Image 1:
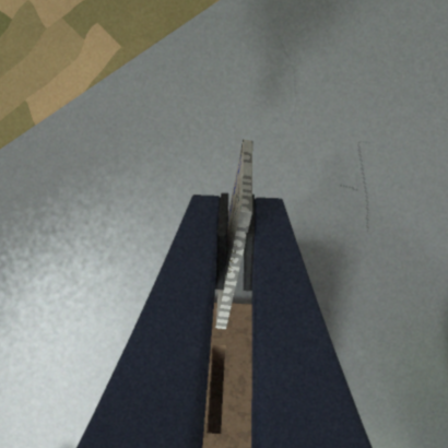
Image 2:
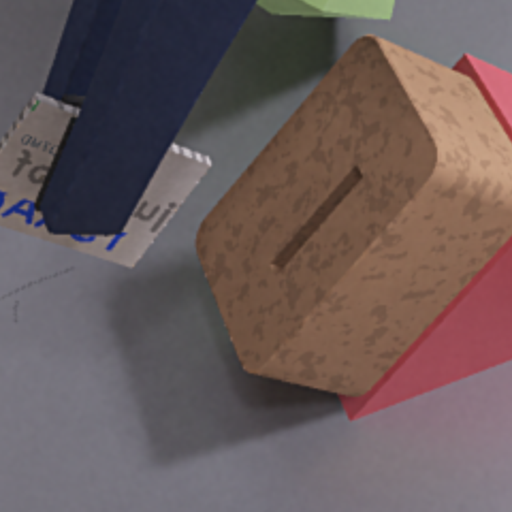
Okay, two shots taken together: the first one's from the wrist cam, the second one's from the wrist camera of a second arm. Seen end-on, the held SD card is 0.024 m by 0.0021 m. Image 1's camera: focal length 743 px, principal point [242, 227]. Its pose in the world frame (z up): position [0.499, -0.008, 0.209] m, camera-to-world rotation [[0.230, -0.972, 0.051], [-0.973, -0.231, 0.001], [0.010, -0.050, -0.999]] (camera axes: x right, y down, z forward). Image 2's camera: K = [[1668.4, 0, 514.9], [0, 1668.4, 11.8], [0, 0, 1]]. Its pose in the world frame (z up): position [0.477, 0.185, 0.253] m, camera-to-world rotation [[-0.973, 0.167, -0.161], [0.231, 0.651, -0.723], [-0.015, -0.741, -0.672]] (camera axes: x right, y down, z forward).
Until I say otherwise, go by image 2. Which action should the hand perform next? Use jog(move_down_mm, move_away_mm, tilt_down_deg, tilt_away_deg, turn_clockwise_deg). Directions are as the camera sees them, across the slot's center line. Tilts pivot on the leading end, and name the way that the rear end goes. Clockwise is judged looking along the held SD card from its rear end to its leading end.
jog(-6.1, -5.0, 2, -8, 0)
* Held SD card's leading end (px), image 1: [222, 288]
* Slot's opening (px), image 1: [216, 387]
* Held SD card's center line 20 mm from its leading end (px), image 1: [237, 220]
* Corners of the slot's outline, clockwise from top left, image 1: [212, 344], [225, 345], [221, 433], [206, 433]
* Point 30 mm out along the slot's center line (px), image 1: [218, 302]
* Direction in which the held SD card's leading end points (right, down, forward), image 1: [-0.16, 0.76, 0.63]
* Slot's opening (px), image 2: [315, 221]
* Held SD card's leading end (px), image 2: [171, 213]
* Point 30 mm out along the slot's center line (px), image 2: [179, 177]
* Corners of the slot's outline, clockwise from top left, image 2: [356, 164], [363, 177], [275, 277], [269, 263]
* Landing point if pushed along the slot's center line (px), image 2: [287, 248]
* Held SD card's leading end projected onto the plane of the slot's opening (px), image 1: [220, 360]
